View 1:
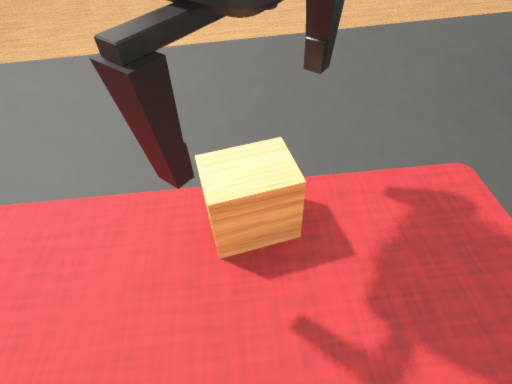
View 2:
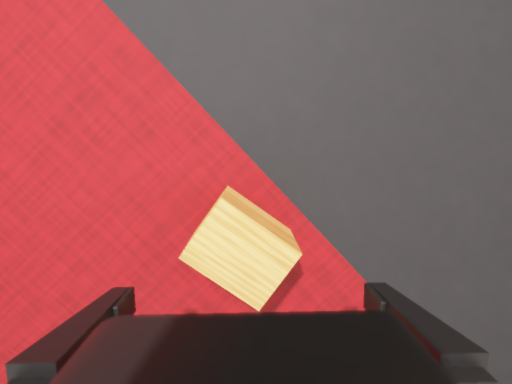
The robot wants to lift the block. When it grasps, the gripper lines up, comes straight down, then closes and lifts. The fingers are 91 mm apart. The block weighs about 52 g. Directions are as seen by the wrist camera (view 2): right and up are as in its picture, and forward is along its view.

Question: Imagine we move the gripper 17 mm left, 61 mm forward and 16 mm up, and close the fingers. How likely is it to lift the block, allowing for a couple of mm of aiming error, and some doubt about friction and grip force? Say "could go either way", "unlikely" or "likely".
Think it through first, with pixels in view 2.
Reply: Open fingertips: (146, 236) and (299, 234)
Their height above the table: 16 mm
Way in: clear.
The fingers overlap it by 31 mm from their tips.
Width at the pads: 61 mm
Once gripped, the pads press on it head-on.
Weight: about 52 g
Center of mass: (241, 241), 2 mm horizontally from the middle of where it's gripped
The pads can hold that.
Answer: likely
